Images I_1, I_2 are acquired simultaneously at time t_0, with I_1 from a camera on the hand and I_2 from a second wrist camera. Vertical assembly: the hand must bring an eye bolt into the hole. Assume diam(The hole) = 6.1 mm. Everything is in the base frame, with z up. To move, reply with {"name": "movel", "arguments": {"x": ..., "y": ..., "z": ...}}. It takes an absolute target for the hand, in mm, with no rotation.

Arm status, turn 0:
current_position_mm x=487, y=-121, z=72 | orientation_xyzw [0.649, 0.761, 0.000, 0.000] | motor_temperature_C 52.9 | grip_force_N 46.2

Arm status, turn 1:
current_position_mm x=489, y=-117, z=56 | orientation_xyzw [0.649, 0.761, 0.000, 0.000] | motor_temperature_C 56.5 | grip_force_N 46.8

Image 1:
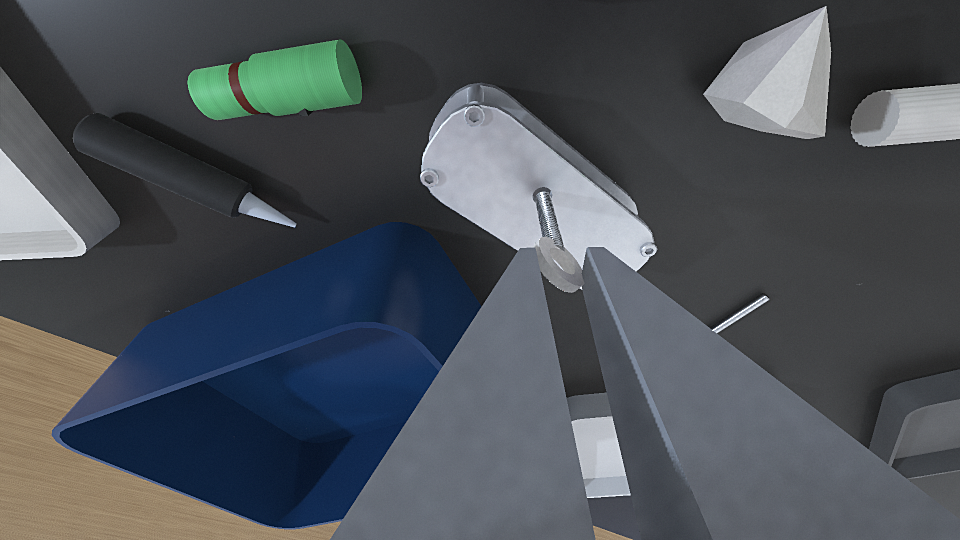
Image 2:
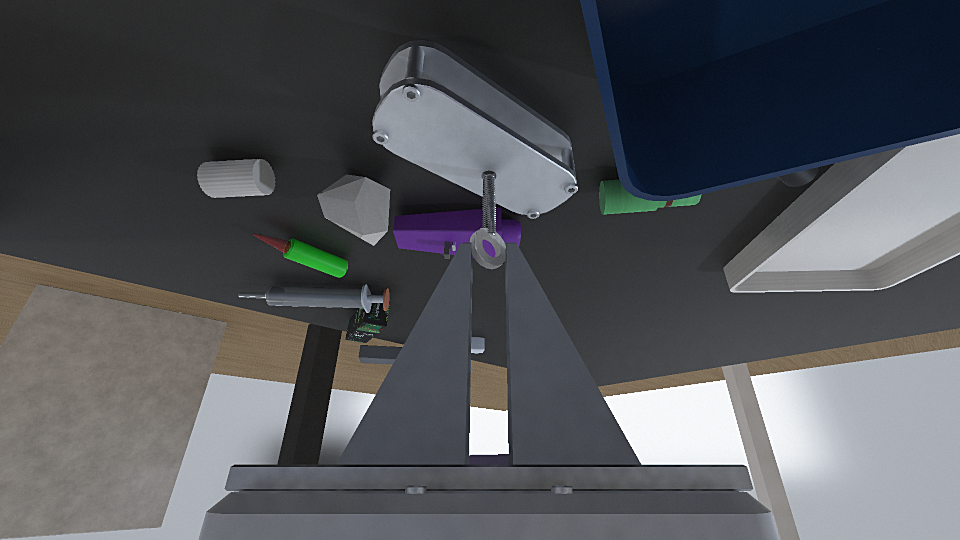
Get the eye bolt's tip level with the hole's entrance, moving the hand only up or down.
{"name": "movel", "arguments": {"x": 489, "y": -117, "z": 55}}

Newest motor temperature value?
56.5 C
